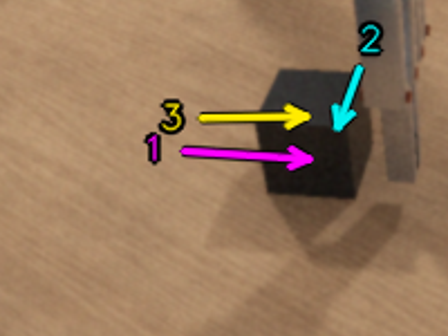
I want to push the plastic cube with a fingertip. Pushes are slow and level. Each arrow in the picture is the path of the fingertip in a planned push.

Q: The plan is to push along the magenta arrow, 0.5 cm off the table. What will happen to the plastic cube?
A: It slides along with almost no turn.
